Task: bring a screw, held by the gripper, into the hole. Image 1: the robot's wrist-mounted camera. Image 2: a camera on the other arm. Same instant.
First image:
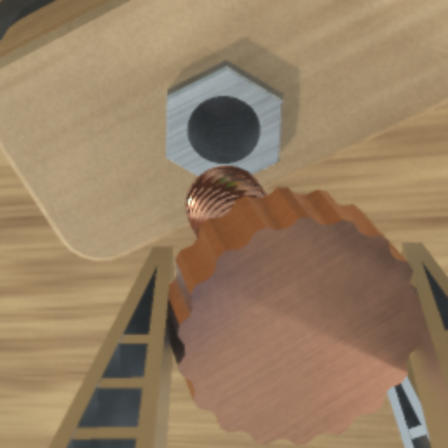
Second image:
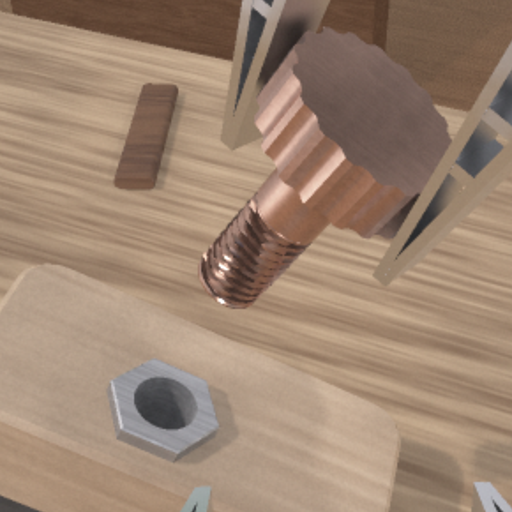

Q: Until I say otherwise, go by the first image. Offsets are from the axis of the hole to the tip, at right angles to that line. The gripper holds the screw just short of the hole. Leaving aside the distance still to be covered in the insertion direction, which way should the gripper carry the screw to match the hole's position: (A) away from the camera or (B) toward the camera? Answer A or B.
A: A
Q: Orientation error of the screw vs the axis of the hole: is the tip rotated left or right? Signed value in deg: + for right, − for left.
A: -13
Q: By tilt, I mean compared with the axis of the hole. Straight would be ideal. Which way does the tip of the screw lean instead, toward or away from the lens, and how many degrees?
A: Away from the lens, 4°
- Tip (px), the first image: (223, 201)
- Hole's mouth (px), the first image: (223, 130)
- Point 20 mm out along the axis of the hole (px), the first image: (223, 178)
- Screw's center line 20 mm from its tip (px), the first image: (256, 256)
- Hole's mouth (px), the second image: (166, 403)
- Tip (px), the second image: (226, 281)
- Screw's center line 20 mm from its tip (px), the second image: (291, 209)
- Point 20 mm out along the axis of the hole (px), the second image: (194, 337)
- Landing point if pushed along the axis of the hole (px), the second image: (174, 397)
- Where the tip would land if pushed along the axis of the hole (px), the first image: (223, 117)
